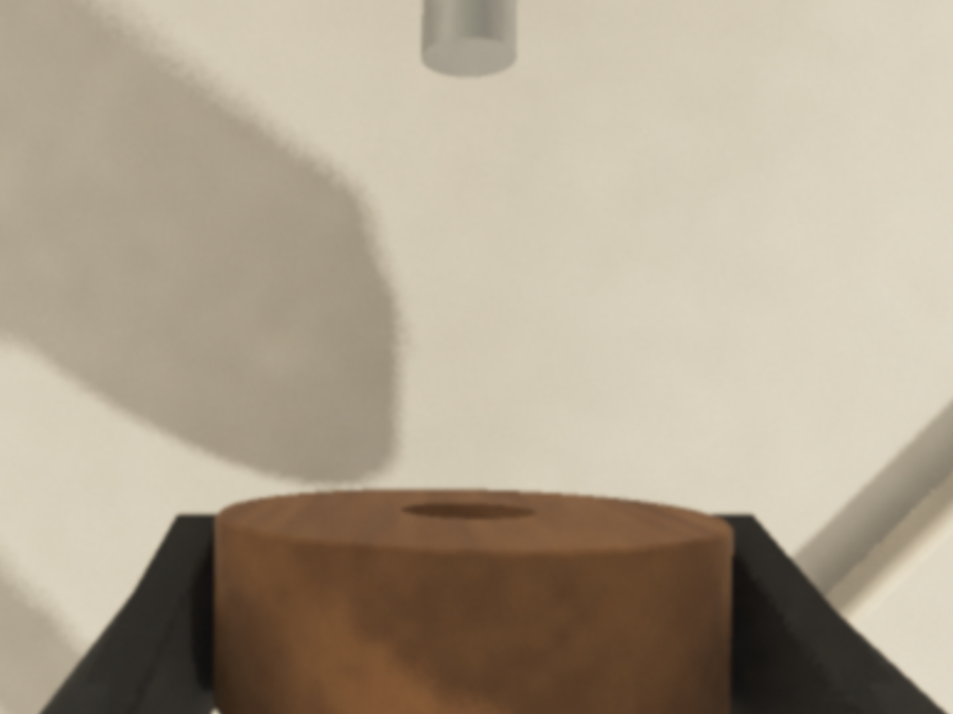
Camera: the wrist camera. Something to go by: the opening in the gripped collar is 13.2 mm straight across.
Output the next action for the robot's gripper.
It's lined up and straight, so guide it straight on.
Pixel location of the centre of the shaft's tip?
(468, 58)
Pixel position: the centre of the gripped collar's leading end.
(468, 510)
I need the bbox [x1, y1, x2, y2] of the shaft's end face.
[421, 37, 516, 77]
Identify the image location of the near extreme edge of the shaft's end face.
(468, 37)
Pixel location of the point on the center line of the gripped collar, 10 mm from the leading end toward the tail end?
(466, 613)
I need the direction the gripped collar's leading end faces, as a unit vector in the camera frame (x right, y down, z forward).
[0.02, -1.00, 0.00]
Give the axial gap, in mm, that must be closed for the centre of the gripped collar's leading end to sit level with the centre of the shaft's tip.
44 mm
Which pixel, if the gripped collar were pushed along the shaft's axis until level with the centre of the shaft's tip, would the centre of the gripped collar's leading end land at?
(475, 57)
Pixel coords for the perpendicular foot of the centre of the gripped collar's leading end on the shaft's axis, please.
(461, 510)
